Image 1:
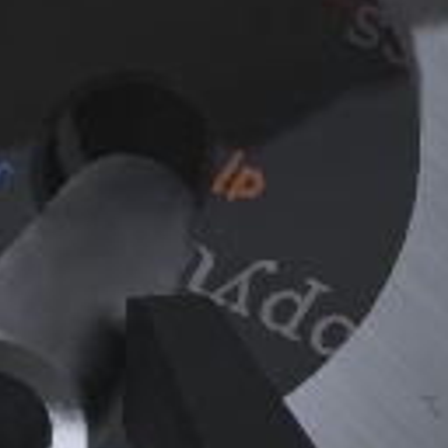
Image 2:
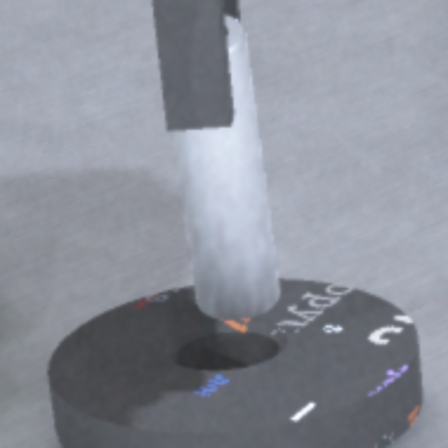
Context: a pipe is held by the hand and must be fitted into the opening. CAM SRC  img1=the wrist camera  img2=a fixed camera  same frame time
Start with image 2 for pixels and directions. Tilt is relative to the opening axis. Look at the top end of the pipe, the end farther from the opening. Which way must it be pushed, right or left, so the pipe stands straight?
Right
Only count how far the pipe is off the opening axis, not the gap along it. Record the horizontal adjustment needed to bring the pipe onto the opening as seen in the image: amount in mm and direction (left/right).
4.0 mm left
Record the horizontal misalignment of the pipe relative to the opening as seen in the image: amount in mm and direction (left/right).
4.0 mm right
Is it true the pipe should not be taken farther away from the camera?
No
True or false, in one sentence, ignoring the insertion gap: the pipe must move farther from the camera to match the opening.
True, it must move farther from the camera.
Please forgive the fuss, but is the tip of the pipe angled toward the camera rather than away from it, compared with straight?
No
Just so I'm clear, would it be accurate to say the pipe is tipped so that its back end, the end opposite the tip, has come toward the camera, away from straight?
Yes
